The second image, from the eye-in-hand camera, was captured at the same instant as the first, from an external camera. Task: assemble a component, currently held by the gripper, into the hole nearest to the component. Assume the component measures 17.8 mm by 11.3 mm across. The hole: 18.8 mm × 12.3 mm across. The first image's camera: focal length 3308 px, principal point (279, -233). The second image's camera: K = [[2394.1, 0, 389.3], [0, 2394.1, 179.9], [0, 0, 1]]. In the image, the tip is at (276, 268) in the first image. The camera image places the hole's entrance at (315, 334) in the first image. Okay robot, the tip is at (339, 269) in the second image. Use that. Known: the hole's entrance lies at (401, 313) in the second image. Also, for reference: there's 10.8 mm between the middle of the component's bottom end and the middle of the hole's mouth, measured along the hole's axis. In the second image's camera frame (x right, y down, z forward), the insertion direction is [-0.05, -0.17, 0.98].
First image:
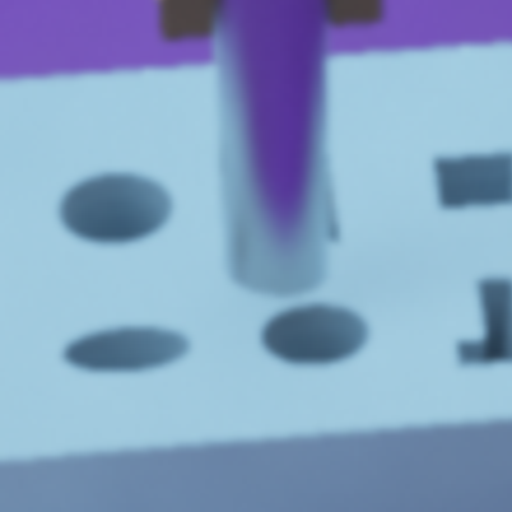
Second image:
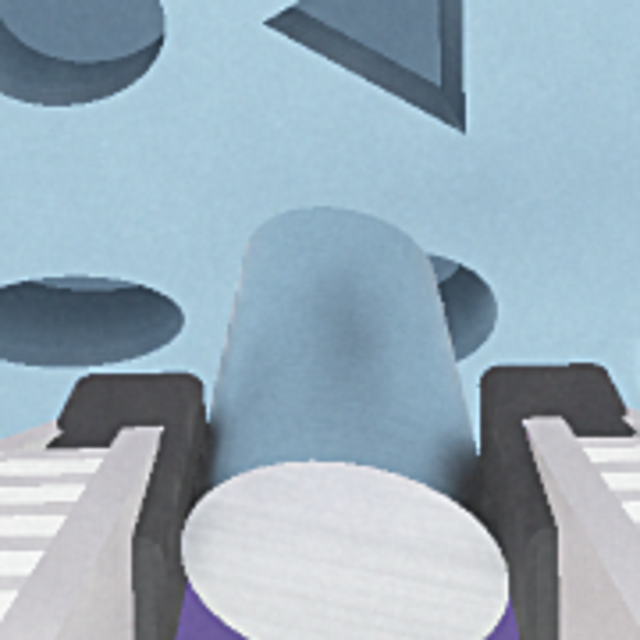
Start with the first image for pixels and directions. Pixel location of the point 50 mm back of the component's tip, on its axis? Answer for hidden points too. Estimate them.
(272, 87)
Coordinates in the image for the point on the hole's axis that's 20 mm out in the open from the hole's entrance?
(317, 270)
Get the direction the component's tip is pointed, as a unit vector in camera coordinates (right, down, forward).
[0.01, 0.68, 0.73]
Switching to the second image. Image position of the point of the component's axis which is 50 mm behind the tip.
(342, 390)
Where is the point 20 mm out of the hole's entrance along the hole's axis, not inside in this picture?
(412, 364)
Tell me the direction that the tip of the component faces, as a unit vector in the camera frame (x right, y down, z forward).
[-0.02, -0.14, 0.99]
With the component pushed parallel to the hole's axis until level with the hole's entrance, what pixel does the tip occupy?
(336, 246)
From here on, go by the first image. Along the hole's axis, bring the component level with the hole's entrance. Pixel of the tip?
(275, 302)
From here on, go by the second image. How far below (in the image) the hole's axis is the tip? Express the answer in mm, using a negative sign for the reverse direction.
-6.7
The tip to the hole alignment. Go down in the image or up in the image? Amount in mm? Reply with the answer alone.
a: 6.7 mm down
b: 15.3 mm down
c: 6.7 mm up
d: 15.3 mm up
a
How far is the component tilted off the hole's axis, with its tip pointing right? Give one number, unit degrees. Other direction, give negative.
1
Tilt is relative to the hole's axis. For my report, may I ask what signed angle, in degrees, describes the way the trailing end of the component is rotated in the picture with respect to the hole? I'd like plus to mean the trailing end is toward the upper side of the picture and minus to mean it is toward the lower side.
+2°
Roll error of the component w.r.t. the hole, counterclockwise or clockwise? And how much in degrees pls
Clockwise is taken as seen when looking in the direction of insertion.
Clockwise, 13°
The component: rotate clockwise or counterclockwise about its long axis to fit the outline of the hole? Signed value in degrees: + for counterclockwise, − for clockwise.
13
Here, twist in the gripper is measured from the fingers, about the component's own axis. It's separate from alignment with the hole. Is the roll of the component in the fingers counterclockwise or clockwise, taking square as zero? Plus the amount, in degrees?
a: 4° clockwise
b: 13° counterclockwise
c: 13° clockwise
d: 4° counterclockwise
c
